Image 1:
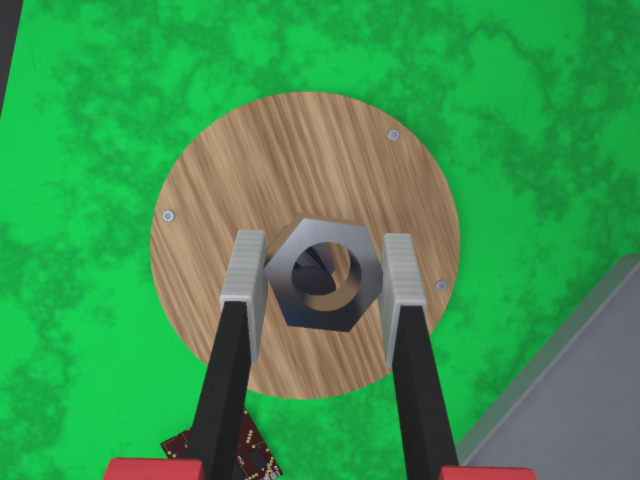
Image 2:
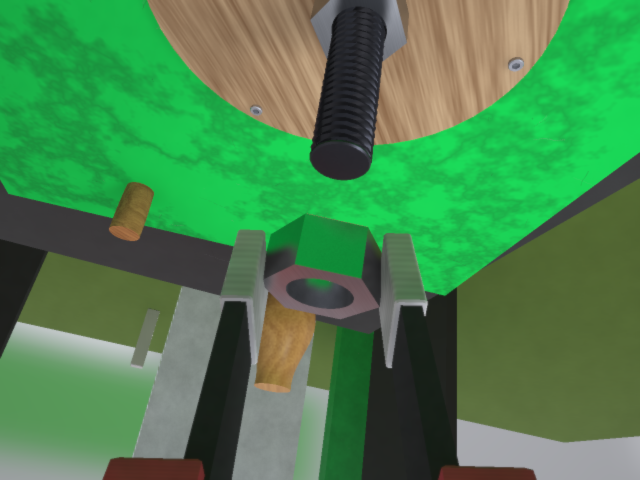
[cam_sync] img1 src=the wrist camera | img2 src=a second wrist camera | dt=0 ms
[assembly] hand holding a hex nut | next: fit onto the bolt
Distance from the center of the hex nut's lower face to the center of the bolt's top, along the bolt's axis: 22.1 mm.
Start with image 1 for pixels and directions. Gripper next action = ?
Shift the hex nut 0.9 mm left and 14.0 mm down in the image. Then slide it straight on.
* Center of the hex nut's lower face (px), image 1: (319, 264)
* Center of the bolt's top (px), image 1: (310, 291)
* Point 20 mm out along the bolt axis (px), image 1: (315, 305)
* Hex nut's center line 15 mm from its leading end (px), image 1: (325, 275)
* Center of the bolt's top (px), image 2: (340, 163)
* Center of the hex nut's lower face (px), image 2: (328, 245)
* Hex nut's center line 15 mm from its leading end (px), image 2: (320, 288)
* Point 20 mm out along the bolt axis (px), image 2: (332, 217)
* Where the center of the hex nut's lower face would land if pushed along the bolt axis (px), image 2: (336, 188)
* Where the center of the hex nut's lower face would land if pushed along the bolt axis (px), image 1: (312, 254)
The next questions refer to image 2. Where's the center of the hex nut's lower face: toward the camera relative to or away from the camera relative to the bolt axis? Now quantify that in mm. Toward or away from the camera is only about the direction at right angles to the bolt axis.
Away, 14.0 mm
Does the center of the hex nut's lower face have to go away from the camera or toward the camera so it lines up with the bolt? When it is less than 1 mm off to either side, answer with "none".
Toward
